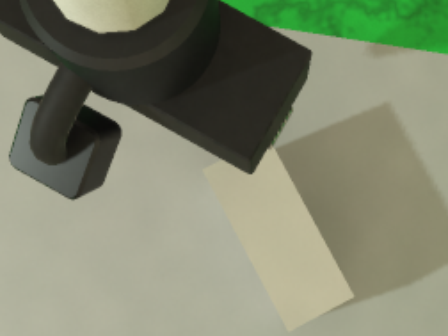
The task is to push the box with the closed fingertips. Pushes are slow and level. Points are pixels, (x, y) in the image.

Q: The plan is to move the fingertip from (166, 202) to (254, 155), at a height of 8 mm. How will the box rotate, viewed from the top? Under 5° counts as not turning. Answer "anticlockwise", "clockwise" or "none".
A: clockwise
